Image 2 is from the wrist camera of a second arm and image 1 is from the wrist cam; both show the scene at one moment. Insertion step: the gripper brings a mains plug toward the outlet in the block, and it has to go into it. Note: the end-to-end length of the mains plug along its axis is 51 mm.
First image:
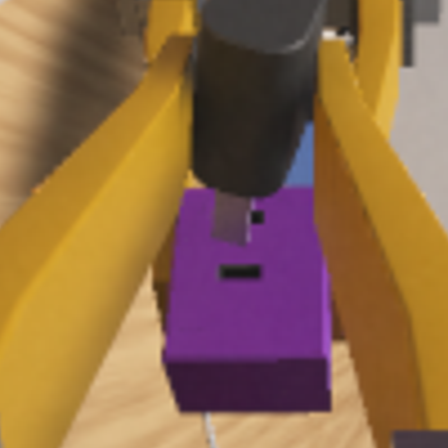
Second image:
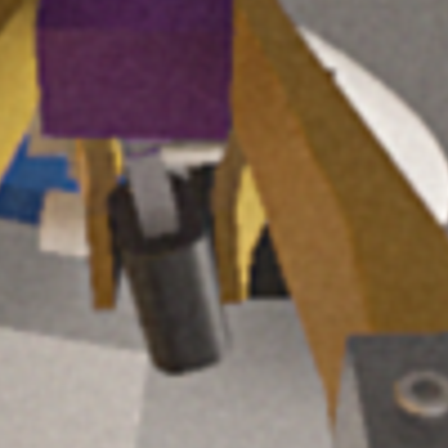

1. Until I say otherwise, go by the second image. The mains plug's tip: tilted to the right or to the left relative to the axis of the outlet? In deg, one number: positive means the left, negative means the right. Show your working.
Tip at x=135, y=131
50 mm back along its center line: x=183, y=328
If it were straight, that would be at x=139, y=326
The difference has a component of 43.9 px to the right
At about 4.99 px/mm, that's 43.9 / 4.99 = 8.8 mm
Its tail end leans asin(8.8 / 50) = 10° that way, so its tip points to the left
Answer: 10
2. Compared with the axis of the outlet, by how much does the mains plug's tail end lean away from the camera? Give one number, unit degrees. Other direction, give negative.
-2
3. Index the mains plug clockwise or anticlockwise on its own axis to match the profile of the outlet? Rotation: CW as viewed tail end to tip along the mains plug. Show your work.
Across its tip, its midline runs from x=117, y=136 to x=152, y=126
Matched to the outlet, that would run from x=117, y=133 to x=153, y=129
So it's rolled about 14° clockwise
Answer: anticlockwise
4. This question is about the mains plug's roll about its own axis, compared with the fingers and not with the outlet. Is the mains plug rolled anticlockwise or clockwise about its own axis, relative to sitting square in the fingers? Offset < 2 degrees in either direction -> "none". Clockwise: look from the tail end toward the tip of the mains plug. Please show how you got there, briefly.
Across its tip, its midline runs from x=117, y=136 to x=152, y=126
Square in the fingers, that would run from x=117, y=134 to x=153, y=129
So it's rolled about 14° clockwise
Answer: clockwise
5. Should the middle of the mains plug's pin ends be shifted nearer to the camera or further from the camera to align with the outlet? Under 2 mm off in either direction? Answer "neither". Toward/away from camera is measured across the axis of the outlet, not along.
neither
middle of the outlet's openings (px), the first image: x=241, y=244
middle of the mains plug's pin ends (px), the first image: x=239, y=214
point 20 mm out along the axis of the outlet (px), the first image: x=229, y=175
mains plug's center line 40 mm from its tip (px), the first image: x=260, y=49
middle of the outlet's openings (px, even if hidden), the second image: x=130, y=88
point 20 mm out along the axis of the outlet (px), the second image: x=132, y=179
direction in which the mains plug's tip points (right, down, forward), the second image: [-0.17, -0.83, -0.53]
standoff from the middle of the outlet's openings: 9.5 mm
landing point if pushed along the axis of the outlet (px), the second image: x=134, y=86
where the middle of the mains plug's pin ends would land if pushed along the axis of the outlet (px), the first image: x=245, y=246
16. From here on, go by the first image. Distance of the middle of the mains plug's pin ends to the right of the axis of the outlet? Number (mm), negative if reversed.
0.6
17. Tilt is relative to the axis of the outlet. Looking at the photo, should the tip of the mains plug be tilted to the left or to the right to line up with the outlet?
To the right.
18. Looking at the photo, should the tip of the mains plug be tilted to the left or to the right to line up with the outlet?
To the right.
